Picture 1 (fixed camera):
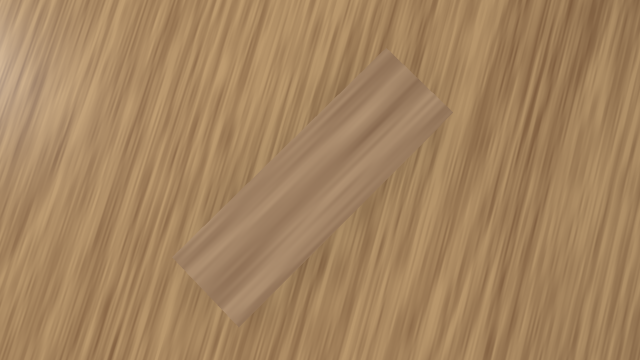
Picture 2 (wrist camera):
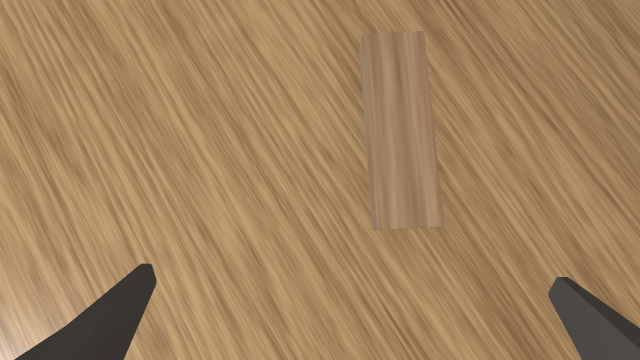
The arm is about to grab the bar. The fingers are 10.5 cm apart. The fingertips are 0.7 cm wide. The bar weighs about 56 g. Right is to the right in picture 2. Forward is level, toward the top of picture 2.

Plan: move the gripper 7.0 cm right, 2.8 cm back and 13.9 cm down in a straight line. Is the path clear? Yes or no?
No
